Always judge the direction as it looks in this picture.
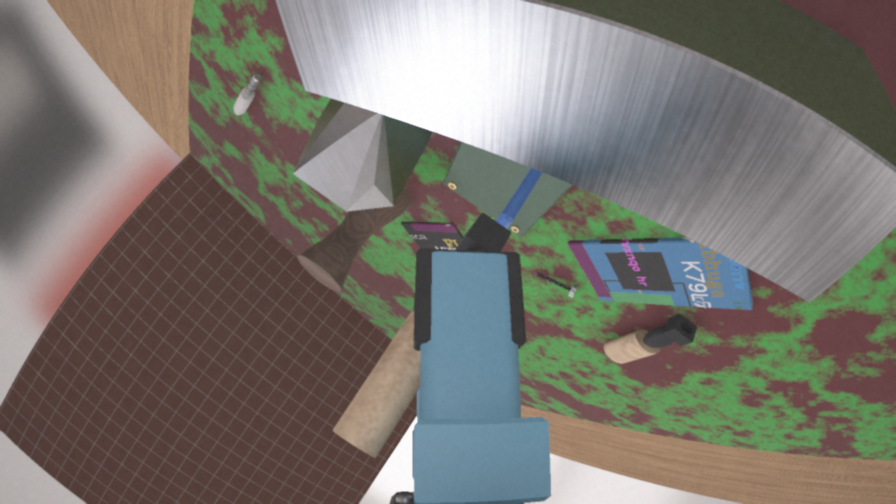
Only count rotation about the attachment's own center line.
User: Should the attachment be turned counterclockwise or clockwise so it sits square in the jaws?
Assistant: Counterclockwise
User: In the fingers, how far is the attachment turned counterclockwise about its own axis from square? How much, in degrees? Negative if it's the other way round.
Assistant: -11
